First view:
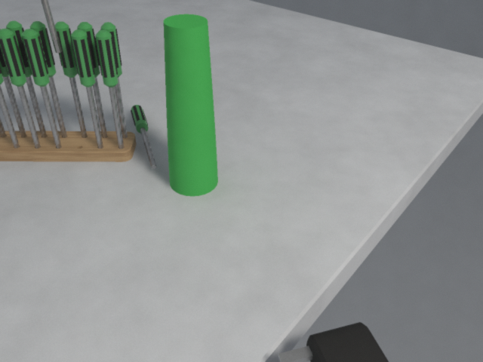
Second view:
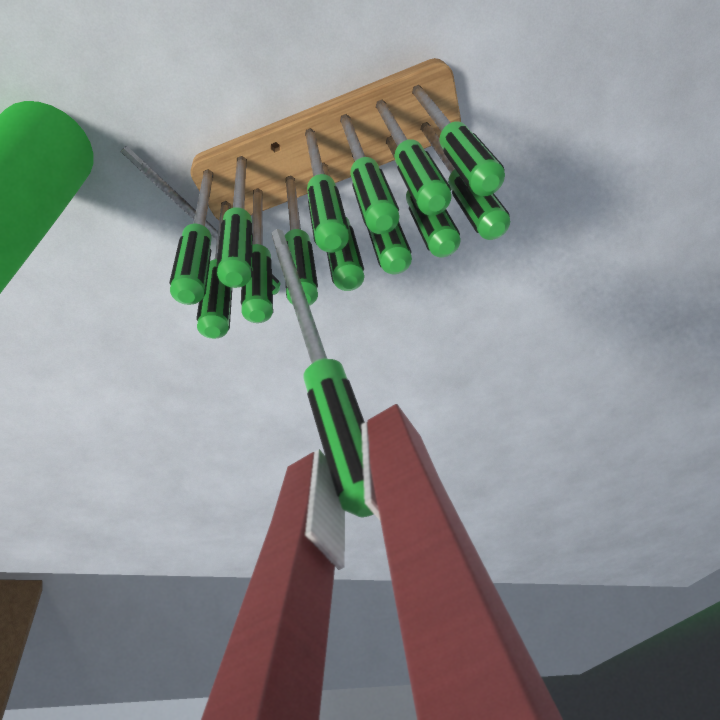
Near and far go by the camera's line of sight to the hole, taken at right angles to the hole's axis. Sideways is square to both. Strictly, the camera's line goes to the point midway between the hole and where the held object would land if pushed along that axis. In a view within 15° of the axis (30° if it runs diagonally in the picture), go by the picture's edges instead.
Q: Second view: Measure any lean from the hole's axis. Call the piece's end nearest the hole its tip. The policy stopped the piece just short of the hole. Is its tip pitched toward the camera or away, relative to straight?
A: Its tip is pitched toward the camera.
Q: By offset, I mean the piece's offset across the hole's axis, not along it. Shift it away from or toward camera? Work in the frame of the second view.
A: Away
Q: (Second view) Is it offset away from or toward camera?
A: Toward
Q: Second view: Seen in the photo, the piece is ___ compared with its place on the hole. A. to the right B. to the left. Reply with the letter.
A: B
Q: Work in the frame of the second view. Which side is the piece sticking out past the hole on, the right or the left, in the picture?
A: left
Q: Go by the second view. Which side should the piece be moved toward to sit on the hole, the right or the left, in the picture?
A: right
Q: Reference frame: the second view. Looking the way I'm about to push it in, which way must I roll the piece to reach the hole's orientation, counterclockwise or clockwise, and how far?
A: Clockwise, 13°.
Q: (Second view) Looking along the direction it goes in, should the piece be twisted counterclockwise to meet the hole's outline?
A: No.
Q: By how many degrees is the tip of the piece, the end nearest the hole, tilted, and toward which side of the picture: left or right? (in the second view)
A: 9° to the left
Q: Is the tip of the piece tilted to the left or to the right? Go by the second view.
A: The tip is tilted to the left.
